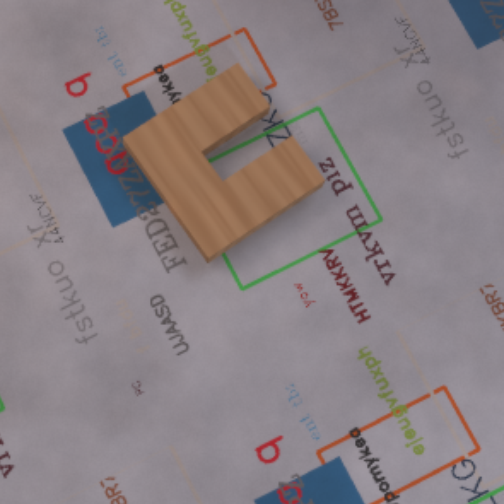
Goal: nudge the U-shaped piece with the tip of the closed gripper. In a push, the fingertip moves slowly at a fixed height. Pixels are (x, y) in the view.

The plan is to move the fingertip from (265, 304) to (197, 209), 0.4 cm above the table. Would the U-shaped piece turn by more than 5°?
Yes.
